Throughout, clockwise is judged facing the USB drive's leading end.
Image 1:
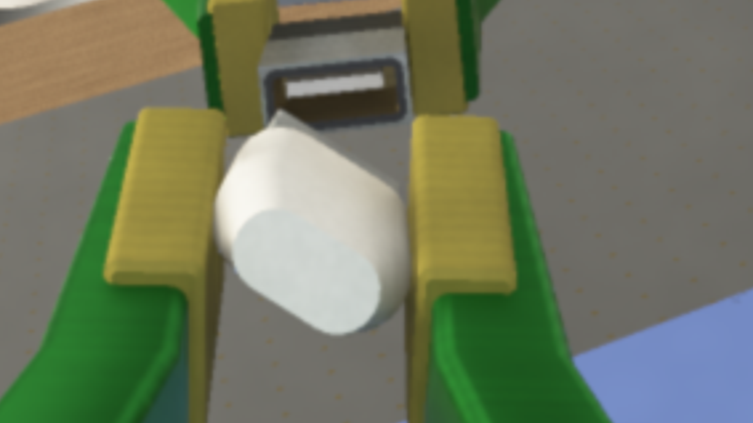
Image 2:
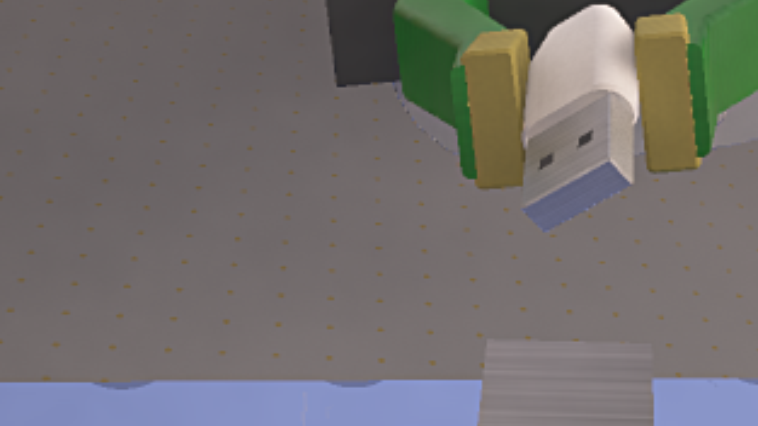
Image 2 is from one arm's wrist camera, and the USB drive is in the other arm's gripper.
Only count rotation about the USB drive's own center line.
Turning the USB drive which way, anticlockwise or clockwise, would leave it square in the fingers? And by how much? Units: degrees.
clockwise, 30 degrees

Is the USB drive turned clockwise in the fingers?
no
